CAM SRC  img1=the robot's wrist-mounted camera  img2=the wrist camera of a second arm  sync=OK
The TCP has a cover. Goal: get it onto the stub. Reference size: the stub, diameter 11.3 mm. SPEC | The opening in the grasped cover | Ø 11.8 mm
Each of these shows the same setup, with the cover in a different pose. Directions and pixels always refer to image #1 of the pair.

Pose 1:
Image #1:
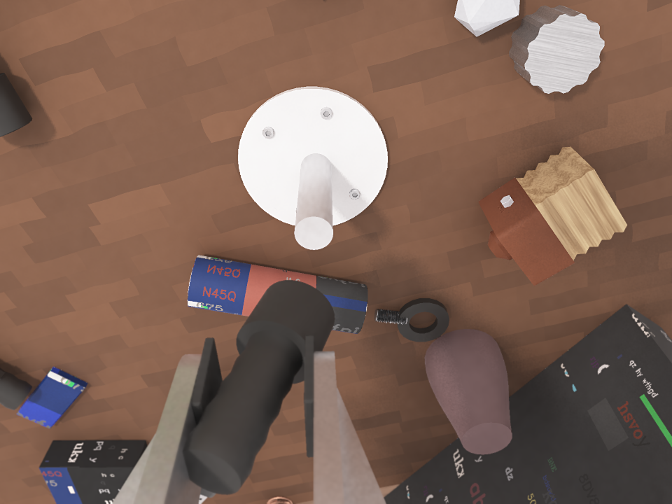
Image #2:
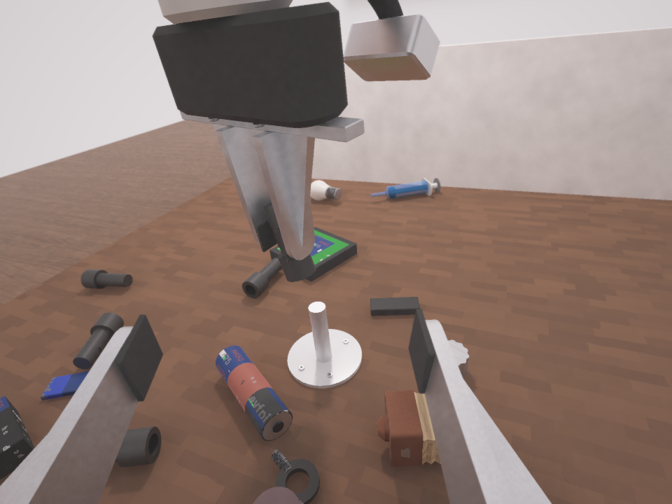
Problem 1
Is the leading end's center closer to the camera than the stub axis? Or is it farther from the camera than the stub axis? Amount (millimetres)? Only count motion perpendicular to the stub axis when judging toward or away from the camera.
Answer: 5.8 mm farther
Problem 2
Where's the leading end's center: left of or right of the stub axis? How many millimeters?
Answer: 3.0 mm left
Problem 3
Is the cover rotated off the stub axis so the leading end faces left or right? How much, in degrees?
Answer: 17° right
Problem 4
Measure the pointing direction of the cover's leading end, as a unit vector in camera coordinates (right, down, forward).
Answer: [0.28, -0.53, 0.80]

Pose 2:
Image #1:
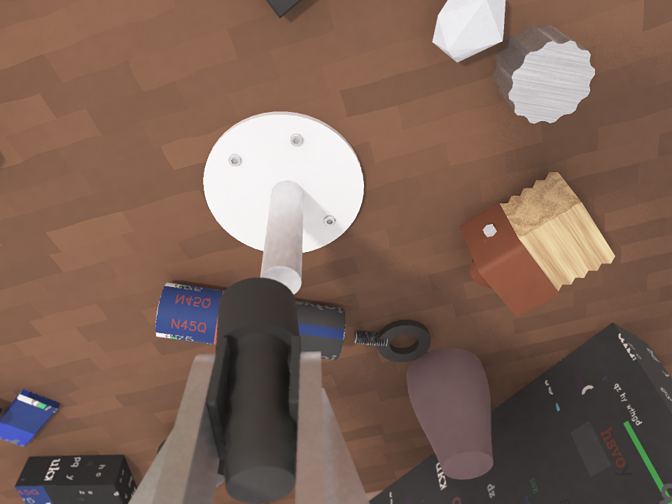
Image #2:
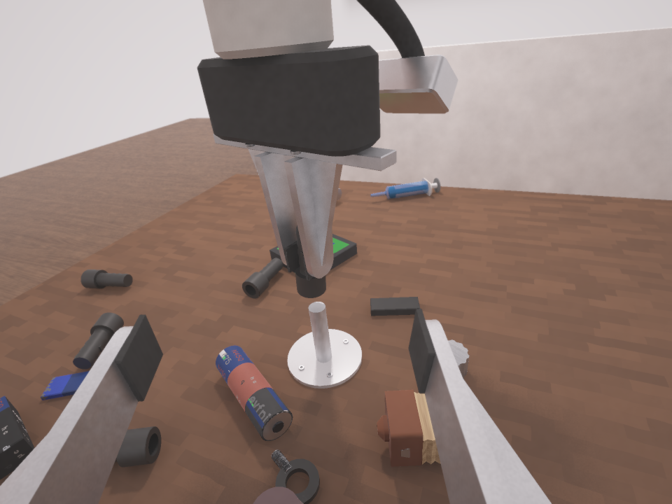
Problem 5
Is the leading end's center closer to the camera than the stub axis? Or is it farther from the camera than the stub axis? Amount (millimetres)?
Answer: 1.6 mm closer
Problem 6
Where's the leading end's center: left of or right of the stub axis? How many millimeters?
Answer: 5.2 mm left
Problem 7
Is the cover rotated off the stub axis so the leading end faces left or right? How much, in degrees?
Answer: 6° left
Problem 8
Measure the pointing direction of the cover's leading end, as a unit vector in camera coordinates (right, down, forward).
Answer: [-0.13, -0.61, 0.78]

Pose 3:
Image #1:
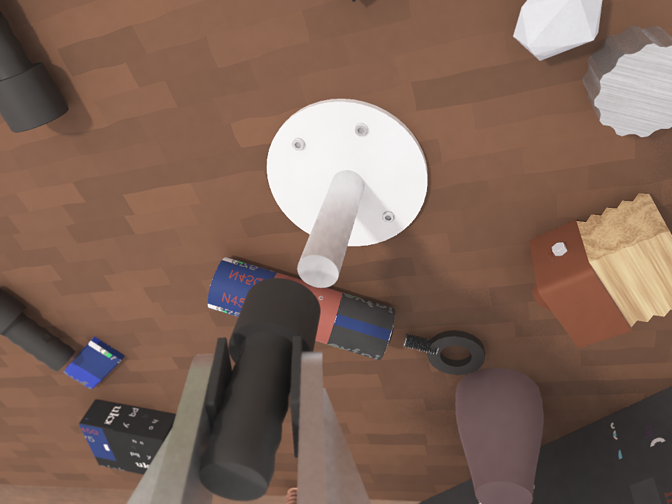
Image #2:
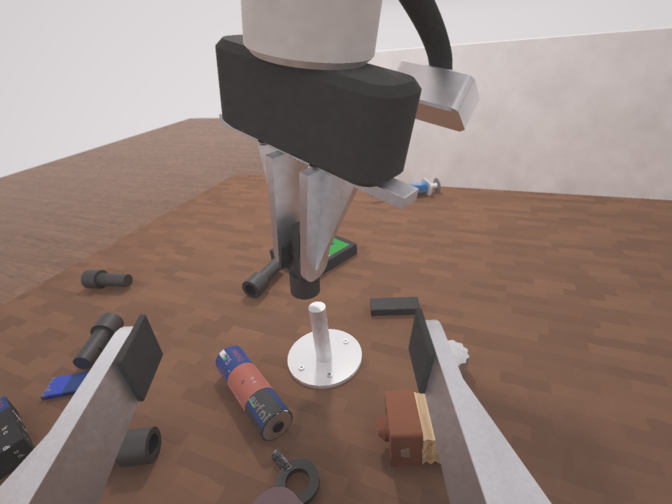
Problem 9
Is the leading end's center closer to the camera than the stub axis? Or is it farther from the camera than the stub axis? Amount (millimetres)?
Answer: 4.0 mm farther
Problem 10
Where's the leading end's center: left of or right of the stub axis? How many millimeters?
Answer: 5.2 mm left
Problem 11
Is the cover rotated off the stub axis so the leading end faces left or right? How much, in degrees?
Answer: 4° left
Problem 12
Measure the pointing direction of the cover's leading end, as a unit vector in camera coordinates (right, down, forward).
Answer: [0.11, -0.58, 0.81]
